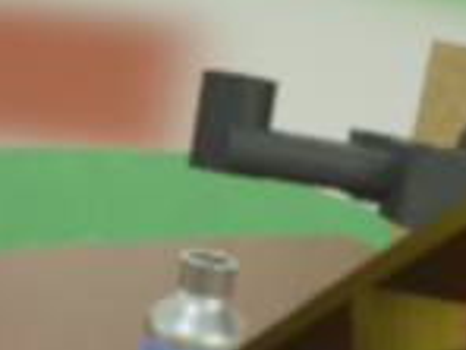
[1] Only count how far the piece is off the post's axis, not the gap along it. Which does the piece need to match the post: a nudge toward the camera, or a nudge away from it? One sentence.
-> It needs a nudge away from the camera.
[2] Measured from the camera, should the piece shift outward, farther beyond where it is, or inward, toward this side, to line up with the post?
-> Outward
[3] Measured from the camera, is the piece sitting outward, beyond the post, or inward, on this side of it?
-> Inward
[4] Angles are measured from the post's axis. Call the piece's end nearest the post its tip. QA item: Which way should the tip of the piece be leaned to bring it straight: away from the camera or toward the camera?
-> The tip should be leaned 6° away from the camera.
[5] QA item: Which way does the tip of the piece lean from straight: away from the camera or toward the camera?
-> The tip leans 6° toward the camera.
